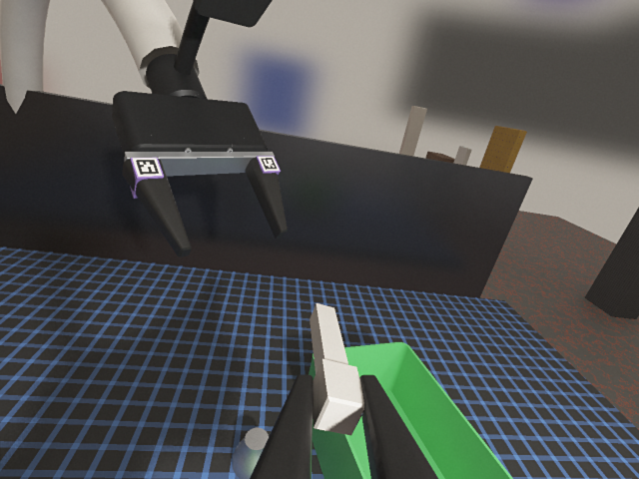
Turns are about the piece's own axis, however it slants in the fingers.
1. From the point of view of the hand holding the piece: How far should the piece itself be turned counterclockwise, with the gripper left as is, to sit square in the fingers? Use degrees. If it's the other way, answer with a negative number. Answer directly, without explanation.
20
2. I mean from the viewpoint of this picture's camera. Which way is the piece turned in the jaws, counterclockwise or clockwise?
clockwise
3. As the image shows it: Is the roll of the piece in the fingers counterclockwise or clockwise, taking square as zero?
clockwise
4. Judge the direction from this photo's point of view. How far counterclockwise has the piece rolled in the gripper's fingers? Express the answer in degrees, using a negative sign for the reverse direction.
-20
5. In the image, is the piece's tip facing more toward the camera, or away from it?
away
